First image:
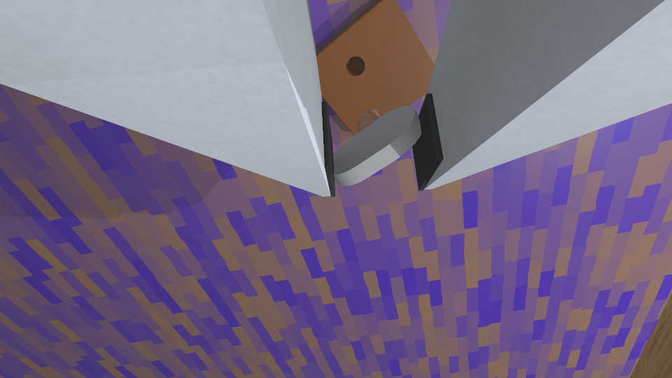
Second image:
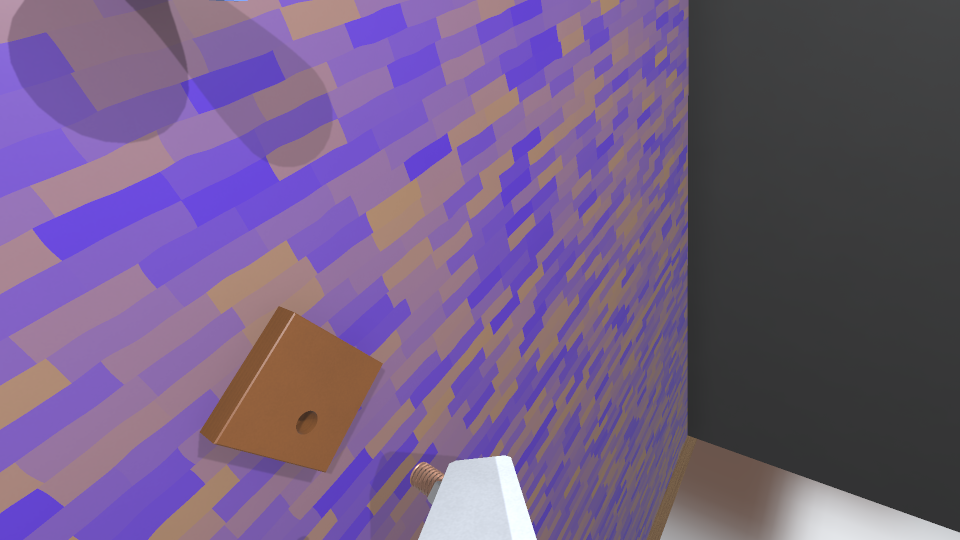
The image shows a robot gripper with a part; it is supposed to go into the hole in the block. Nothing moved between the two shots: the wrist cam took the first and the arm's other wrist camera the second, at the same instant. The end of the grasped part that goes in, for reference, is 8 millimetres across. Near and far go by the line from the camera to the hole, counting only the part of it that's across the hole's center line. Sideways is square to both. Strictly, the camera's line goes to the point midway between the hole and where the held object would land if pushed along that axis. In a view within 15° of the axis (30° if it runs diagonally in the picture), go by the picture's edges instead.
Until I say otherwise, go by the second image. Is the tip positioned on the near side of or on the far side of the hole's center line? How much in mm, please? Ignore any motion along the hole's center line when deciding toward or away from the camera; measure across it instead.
1.2 mm to the far side
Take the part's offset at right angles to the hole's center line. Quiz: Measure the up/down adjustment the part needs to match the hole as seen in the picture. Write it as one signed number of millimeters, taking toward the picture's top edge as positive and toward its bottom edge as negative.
-4.4 mm
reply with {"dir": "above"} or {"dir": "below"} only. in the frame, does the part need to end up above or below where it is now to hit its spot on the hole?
{"dir": "below"}
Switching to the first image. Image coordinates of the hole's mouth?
(355, 66)
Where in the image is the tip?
(368, 119)
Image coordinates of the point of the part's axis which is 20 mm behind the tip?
(373, 143)
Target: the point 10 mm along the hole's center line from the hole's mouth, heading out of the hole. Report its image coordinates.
(357, 71)
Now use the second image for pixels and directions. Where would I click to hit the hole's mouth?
(307, 422)
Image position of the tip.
(418, 473)
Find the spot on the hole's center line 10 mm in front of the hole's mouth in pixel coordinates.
(323, 432)
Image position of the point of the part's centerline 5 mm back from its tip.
(430, 481)
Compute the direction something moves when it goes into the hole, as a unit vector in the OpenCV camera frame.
[-0.79, -0.17, 0.59]
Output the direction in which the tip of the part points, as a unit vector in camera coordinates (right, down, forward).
[-0.77, -0.22, 0.59]
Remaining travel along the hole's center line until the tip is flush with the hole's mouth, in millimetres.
53.7 mm
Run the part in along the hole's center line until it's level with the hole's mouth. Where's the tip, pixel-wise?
(316, 413)
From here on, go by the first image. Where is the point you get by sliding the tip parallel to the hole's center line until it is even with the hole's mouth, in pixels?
(357, 75)
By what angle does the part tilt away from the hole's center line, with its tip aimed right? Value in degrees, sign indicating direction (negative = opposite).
2
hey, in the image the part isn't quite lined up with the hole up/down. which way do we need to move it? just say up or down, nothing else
up
